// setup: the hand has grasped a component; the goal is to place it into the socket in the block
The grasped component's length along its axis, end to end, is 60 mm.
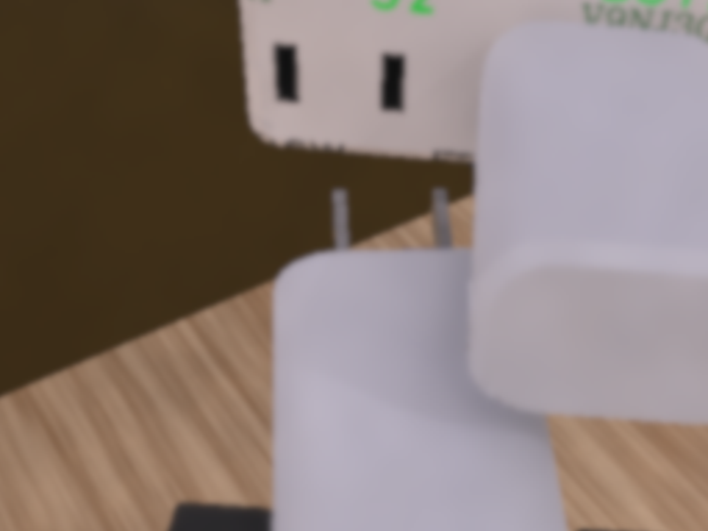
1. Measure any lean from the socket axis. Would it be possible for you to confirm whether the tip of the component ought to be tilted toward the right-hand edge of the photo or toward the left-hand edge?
It ought to be tilted toward the right-hand edge.
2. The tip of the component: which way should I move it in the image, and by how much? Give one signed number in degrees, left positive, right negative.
-11°
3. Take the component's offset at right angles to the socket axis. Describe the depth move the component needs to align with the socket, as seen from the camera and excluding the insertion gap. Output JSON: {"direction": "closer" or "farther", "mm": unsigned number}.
{"direction": "closer", "mm": 15.2}
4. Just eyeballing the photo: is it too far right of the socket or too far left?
It's too far right.
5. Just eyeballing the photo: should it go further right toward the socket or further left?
It should go further left.
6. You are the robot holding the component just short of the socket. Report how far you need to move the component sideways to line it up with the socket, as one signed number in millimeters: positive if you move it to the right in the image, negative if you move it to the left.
-9.0 mm
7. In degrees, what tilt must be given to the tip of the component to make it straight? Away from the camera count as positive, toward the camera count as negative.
+9°
